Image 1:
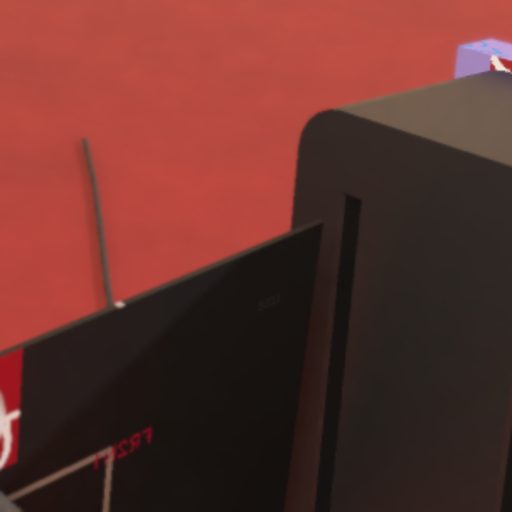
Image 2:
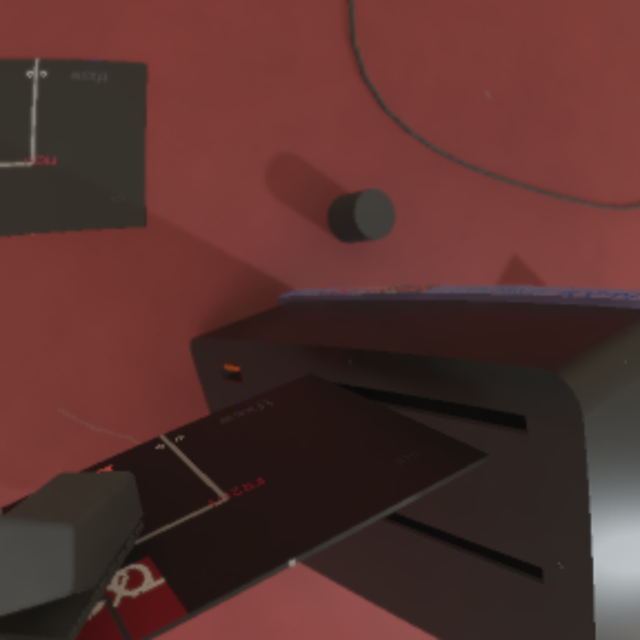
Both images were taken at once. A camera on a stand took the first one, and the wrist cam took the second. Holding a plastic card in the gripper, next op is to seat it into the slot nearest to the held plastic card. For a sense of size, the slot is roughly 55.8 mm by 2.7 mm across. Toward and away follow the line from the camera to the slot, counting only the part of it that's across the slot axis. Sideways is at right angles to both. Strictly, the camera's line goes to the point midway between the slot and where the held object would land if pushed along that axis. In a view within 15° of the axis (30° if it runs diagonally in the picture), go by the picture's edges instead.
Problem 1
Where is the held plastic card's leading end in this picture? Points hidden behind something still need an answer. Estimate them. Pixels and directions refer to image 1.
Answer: [298, 391]
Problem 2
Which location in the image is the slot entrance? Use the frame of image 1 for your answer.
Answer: [332, 387]
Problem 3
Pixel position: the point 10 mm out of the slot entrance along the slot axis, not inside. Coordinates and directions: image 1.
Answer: [283, 406]
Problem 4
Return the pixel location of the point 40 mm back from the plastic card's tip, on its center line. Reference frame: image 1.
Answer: [77, 501]
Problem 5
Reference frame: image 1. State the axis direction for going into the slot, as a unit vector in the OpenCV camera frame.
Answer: [0.76, -0.16, 0.64]
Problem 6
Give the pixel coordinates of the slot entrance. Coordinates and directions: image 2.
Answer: [407, 402]
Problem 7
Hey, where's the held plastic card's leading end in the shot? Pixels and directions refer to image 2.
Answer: [386, 408]
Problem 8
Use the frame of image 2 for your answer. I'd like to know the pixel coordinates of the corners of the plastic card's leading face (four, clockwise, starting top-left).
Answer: [315, 374], [484, 451], [484, 456], [315, 378]
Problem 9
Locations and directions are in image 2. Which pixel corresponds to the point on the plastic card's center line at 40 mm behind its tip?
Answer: [187, 498]
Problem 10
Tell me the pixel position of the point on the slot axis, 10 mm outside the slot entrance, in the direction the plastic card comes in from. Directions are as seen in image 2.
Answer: [368, 422]
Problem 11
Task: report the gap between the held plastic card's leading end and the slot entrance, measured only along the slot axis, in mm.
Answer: 5.8 mm
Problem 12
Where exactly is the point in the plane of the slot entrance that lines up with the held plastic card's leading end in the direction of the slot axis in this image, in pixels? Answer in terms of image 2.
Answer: [408, 397]
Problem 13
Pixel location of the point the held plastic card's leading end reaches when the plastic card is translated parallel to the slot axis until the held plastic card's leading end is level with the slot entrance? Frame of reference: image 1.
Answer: [326, 380]
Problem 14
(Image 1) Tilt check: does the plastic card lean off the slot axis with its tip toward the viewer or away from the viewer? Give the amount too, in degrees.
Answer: toward, 4°
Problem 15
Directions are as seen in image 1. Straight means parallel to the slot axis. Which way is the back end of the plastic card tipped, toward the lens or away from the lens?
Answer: Away from the lens
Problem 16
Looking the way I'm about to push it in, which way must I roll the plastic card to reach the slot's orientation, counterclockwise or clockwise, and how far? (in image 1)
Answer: Counterclockwise, 7°.
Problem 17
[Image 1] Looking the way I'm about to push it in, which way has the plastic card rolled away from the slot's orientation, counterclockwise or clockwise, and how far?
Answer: Clockwise, 7°.
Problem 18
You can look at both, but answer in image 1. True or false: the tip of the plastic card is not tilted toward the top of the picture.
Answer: False
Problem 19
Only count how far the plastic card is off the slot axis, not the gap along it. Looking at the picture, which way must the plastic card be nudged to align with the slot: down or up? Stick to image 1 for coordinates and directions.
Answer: Down
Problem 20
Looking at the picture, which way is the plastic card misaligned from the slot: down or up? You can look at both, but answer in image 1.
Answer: Up
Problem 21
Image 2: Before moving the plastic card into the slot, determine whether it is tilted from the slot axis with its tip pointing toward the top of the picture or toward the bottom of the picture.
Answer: down
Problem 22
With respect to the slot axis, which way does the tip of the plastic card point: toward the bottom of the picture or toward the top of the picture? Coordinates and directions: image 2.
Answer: down
